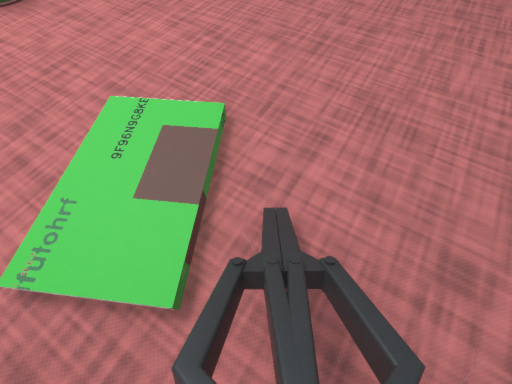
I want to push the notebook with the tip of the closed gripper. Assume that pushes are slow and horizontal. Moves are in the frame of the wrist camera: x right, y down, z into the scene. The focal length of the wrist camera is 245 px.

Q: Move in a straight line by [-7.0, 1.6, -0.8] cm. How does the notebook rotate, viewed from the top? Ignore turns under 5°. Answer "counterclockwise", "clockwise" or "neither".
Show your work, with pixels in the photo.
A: The push goes from [275, 214] to [162, 241].
In the photo, it goes mostly left.
The center of mass is at [137, 180].
The push's line passes below the center of mass.
Pushing left, below the center of mass, turns it clockwise.
Answer: clockwise

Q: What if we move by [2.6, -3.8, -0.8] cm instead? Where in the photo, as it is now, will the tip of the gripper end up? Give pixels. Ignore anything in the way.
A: [317, 153]

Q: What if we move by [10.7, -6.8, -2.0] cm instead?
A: [466, 97]

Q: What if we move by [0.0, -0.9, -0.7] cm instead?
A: [276, 200]
